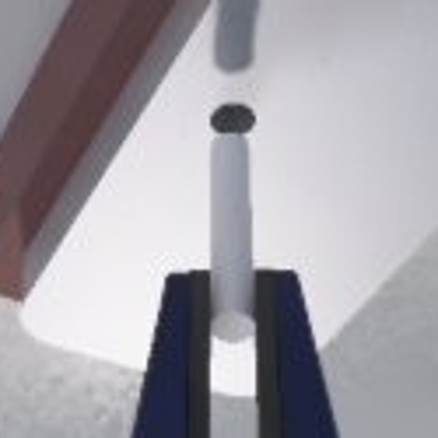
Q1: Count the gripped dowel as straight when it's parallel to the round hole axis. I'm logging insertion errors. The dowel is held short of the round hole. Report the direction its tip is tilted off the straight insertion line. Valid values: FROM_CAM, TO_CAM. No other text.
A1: FROM_CAM
